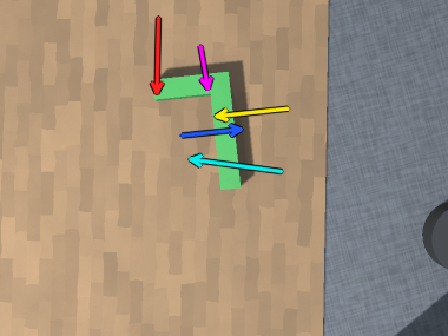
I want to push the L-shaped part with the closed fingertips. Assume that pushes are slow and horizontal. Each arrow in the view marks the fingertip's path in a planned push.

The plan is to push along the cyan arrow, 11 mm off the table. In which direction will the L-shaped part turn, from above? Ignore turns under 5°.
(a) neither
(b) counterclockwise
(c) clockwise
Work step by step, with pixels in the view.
The push goes from (281, 171) to (191, 159).
In the view, it goes mostly left.
The center of mass is at (210, 116).
The push's line passes below the center of mass.
Pushing left, below the center of mass, turns it clockwise.
Answer: c
